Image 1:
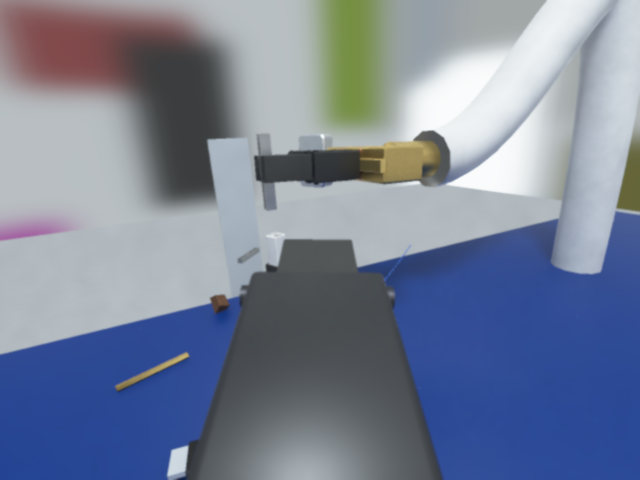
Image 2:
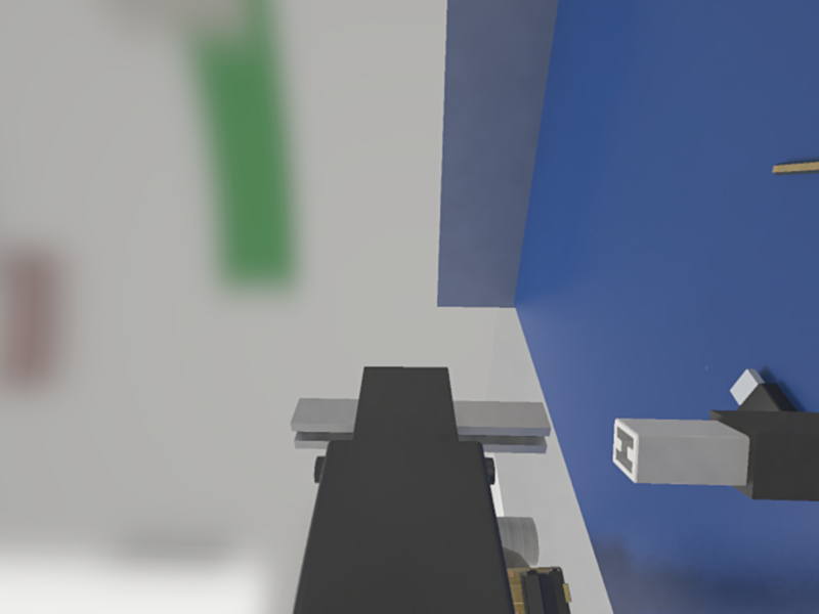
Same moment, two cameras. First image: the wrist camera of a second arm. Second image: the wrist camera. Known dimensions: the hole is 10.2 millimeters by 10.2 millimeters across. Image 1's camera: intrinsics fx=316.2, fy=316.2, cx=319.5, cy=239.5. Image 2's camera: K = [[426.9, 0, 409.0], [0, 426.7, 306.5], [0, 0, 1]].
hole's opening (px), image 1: (275, 234)
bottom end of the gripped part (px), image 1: (270, 209)
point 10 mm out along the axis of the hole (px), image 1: (274, 225)
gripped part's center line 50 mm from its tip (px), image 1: (265, 155)
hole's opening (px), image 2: (624, 449)
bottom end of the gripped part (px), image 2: (544, 427)
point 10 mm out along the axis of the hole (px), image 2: (588, 448)
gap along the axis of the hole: 23.9 mm
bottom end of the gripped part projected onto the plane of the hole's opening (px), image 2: (631, 429)
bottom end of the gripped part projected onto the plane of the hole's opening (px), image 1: (272, 233)
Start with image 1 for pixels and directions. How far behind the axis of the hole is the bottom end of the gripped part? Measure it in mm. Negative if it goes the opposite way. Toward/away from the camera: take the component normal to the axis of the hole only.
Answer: +7.5
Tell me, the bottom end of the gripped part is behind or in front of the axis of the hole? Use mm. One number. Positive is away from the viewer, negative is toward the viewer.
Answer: +7.5
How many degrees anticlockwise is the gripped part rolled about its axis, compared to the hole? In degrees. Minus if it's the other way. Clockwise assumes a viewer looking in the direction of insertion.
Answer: -26
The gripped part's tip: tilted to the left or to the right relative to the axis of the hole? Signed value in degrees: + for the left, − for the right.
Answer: 0
